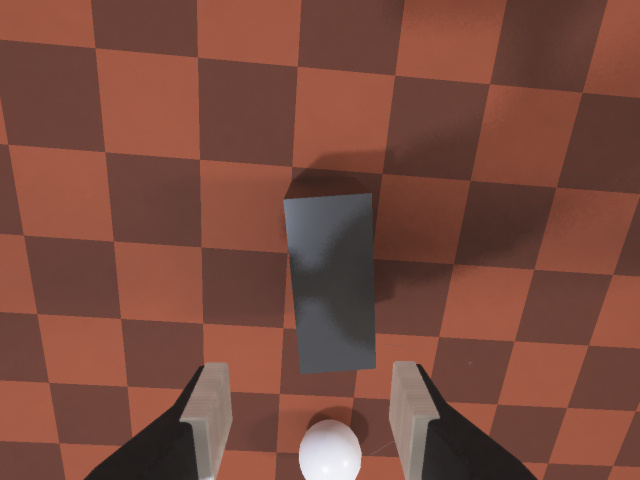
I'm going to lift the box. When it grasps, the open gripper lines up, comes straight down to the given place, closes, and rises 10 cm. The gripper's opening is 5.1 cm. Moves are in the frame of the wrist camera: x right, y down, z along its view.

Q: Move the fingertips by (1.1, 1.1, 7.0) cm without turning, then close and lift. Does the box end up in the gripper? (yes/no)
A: yes

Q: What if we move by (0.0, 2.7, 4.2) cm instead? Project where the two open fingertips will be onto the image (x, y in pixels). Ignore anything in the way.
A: (255, 411) and (370, 410)

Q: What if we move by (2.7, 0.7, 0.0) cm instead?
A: (317, 413) and (476, 411)

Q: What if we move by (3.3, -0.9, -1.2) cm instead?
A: (336, 379) and (514, 378)

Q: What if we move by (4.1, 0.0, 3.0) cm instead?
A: (351, 359) and (475, 358)

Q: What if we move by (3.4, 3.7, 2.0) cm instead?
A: (336, 466) and (470, 464)

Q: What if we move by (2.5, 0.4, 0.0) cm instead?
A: (309, 405) and (468, 403)

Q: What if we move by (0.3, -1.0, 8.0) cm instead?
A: (274, 309) and (366, 309)

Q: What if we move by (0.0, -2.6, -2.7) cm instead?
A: (201, 332) and (413, 331)
